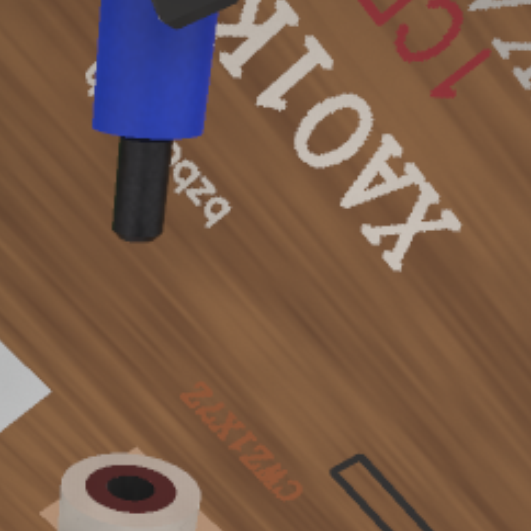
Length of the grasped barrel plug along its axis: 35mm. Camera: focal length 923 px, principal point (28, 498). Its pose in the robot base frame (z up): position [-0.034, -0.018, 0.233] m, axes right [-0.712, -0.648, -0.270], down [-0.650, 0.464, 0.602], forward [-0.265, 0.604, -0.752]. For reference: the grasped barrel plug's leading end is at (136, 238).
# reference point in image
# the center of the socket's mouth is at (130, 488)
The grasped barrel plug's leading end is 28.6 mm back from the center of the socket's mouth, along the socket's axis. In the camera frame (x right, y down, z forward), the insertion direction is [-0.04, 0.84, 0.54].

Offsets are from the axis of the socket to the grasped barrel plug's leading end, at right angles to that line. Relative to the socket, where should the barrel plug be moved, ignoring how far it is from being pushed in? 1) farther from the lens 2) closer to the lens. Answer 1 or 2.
2
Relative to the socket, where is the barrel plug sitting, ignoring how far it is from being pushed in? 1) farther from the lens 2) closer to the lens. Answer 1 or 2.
1
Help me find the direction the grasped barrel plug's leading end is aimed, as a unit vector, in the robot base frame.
[-0.67, 0.73, 0.15]
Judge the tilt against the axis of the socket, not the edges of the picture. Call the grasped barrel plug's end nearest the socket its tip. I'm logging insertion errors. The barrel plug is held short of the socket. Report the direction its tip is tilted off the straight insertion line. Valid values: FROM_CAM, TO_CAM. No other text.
TO_CAM
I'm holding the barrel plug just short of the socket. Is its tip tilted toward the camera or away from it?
Toward the camera.
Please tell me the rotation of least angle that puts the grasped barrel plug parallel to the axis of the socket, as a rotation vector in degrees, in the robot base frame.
[-2, -1, -1]
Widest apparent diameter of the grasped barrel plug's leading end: 36 px
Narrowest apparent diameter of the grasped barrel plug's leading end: 9 px
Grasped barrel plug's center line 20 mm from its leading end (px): (156, 30)
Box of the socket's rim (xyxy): [106, 475, 154, 501]
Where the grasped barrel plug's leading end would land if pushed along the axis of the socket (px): (112, 466)
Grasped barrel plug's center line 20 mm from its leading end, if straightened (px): (158, 31)
